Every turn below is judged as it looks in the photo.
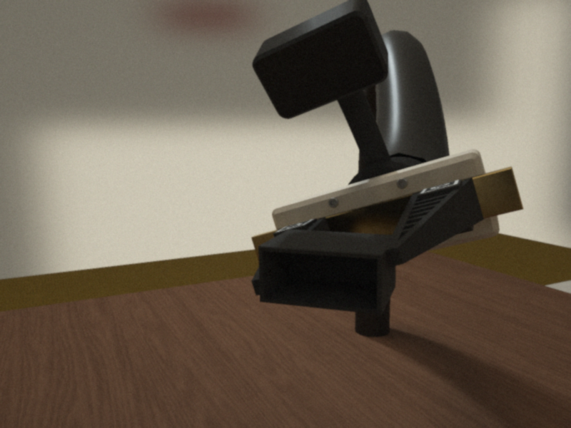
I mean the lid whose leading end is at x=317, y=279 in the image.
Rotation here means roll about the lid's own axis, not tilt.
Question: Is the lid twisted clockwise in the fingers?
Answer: Yes
